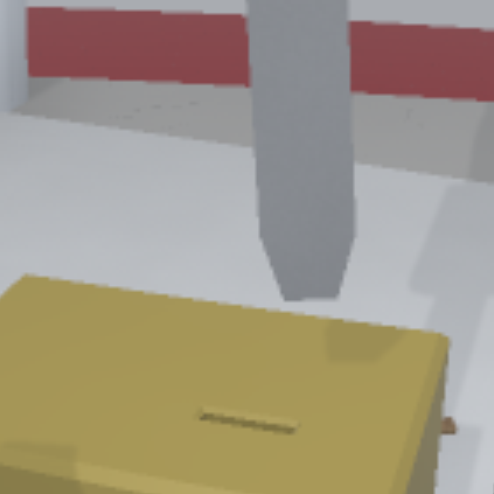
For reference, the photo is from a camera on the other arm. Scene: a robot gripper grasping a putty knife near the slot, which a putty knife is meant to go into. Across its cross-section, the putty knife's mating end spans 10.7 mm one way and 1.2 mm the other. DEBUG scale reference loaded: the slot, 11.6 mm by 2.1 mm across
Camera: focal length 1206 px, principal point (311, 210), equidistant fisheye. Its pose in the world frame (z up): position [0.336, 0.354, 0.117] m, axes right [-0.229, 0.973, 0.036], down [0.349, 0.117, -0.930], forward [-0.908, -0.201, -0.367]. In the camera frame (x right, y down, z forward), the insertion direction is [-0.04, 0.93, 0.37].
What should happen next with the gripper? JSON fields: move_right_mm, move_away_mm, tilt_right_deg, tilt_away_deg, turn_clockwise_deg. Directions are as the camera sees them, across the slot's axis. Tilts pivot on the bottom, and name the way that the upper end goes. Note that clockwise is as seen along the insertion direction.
{"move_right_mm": -7.1, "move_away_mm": 1.8, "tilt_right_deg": 4, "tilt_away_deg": -3, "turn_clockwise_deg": 12}
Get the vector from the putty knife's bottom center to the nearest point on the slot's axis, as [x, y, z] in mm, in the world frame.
[-0.1, -7.3, 0.0]
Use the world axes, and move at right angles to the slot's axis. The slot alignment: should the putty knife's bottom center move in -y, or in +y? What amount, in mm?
-y, 7 mm
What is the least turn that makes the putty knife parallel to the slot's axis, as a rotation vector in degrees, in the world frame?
[-5, 2, 0]
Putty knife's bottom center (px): (310, 299)
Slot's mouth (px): (247, 419)
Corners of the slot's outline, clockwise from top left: (204, 408), (295, 422), (291, 431), (199, 416)
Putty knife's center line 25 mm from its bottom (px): (300, 84)
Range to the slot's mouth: 14.8 cm
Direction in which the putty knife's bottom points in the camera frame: [0.04, 0.95, 0.31]
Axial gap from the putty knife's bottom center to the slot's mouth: 17 mm
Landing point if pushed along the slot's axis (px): (305, 429)
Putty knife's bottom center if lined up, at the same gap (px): (249, 290)
